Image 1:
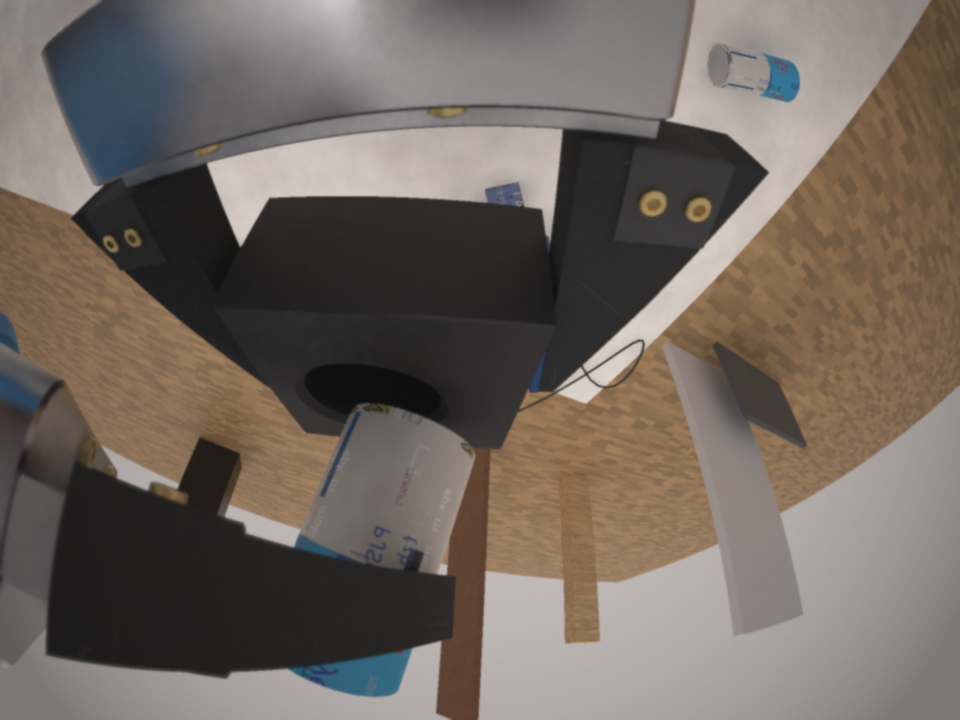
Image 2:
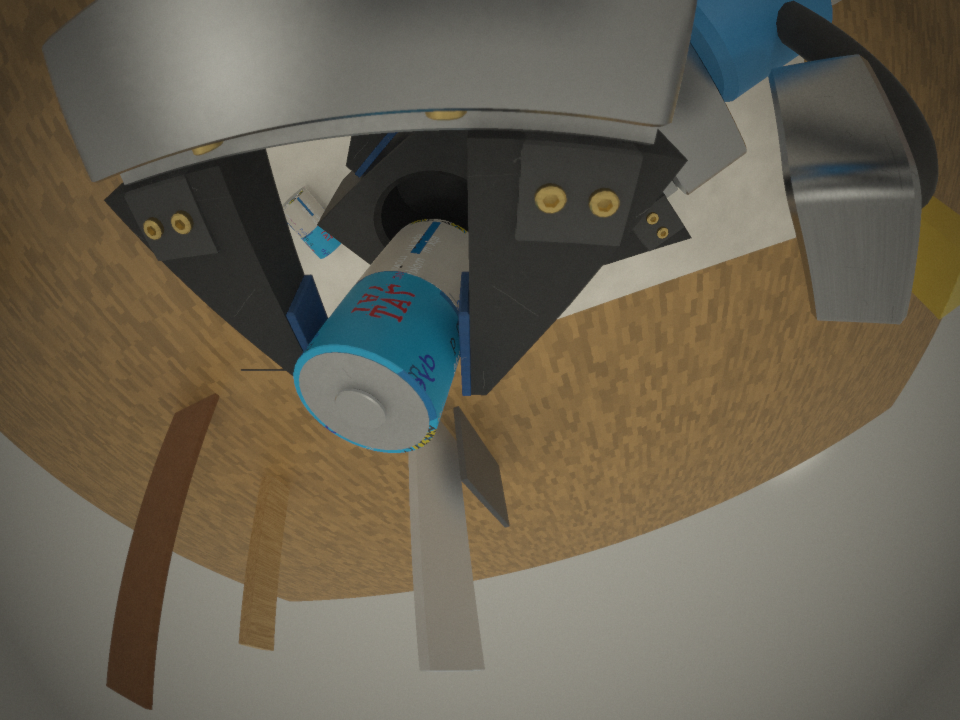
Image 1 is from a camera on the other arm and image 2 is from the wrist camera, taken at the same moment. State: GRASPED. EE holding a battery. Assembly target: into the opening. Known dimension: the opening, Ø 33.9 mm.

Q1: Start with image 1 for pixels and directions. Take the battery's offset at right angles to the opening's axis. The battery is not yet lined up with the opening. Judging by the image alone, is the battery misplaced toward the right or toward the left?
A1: Toward the right

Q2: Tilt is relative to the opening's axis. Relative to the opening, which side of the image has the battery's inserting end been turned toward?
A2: Right

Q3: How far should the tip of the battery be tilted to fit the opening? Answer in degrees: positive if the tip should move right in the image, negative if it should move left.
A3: -15°

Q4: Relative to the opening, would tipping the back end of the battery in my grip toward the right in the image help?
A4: Yes

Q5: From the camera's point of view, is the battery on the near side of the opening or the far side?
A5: The far side.

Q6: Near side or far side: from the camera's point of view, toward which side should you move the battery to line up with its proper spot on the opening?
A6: Near side
